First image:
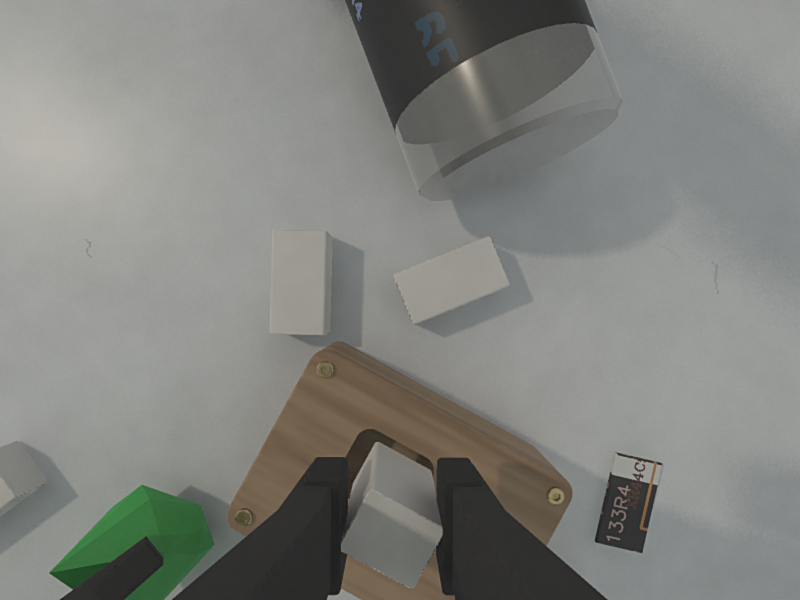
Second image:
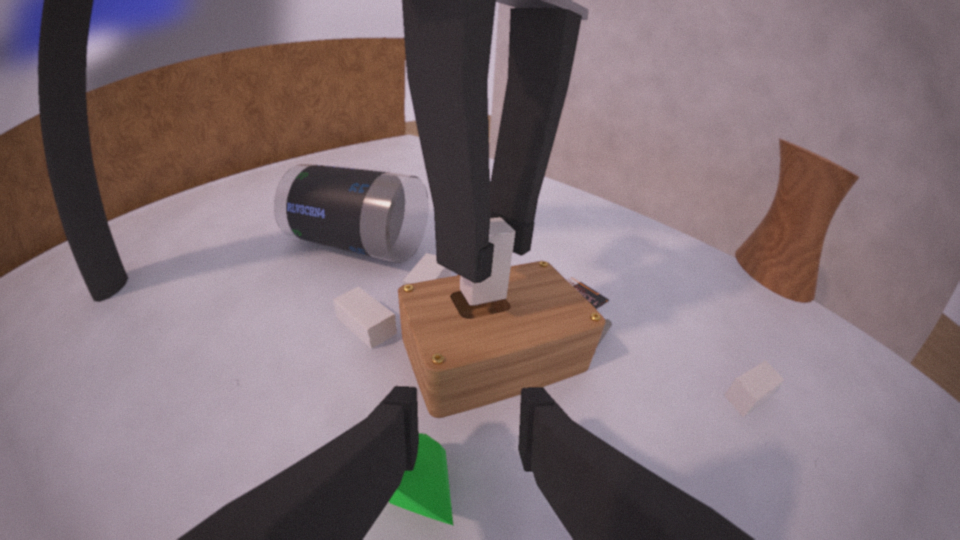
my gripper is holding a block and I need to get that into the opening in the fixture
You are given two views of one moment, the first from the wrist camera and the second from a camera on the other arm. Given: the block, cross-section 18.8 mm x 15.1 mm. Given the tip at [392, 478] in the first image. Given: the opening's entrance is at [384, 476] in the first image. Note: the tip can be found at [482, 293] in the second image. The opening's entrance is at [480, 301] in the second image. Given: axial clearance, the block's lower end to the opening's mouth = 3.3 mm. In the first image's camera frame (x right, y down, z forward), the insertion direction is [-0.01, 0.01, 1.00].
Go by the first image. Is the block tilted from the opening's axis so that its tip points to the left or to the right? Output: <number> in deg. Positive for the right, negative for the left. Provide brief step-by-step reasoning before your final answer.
Tip at [392, 478]
30 mm back along its center line: [391, 527]
If it were straight, that would be at [391, 527]
The difference has a component of 0.8 px to the right
At about 4.38 px/mm, that's 0.8 / 4.38 = 0.2 mm
Its tail end leans asin(0.2 / 30) = 0° that way
Answer: 0
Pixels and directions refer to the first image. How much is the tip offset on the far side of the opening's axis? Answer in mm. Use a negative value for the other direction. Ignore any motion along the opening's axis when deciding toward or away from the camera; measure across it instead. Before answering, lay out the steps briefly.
The first image: tip at [392, 478], opening at [384, 476]
The second image: tip at [482, 293], opening at [480, 301]
Let g be the gap along the axis, d the offset away from the first image's camera, and s the offset to the right in the first image
s ≈ 2.5 mm
In the first image it looks 0.5 mm out along the axis: 0.34 g + 0.94 d - 0.02 s = 0.5
In the second image it looks 4.0 mm out along the axis: 0.79 g - 0.39 d + 0.48 s = 4.0
Solving: g = 3.3 mm, d = -0.6 mm
Answer: -0.6
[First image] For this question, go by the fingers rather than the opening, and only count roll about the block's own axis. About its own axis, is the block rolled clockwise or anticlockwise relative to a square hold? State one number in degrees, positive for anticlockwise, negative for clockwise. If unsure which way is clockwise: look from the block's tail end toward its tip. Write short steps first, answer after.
Across its tip, its midline runs from [363, 463] to [420, 493]
Square in the fingers, that would run from [359, 478] to [424, 478]
So it's rolled about 28° clockwise
Answer: -28
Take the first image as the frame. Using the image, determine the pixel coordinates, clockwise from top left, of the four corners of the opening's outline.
[364, 423], [439, 464], [404, 529], [328, 487]
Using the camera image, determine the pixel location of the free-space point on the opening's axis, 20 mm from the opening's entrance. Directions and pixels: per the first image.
[381, 504]
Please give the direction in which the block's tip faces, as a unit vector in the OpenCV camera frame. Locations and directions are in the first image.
[-0.01, 0.00, 1.00]
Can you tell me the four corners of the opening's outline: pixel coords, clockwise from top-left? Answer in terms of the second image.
[447, 293], [494, 284], [513, 309], [462, 320]
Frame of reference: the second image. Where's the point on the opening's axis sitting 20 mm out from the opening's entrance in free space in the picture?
[482, 266]
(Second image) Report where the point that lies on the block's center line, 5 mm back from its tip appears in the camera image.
[483, 284]
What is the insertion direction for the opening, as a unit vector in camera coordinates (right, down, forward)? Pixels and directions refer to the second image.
[-0.05, 0.83, 0.55]
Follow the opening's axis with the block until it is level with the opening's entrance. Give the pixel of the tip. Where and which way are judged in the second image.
[482, 298]
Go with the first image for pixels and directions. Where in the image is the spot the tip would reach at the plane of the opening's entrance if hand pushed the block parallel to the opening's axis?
[392, 474]
